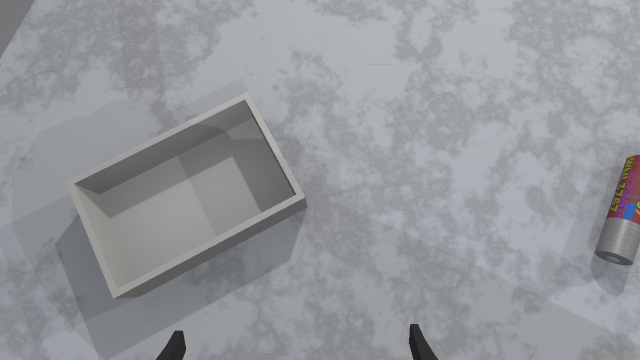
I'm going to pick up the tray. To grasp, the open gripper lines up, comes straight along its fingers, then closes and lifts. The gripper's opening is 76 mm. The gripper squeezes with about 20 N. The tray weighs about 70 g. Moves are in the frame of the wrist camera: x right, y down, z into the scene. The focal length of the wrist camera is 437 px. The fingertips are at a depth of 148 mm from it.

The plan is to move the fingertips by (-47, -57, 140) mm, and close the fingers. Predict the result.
A finger hits the tray on the way in.
